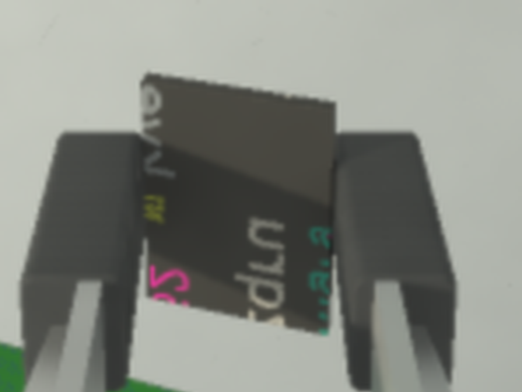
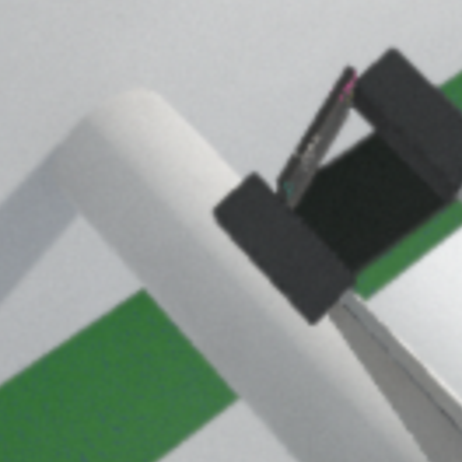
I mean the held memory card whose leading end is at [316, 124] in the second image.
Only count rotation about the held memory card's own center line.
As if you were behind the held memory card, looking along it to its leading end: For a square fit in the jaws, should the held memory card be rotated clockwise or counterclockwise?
counterclockwise
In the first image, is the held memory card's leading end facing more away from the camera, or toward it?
away
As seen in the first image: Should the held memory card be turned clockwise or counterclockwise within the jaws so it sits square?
counterclockwise
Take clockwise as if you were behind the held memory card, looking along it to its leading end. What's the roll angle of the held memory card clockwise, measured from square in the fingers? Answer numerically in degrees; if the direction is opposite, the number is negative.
16
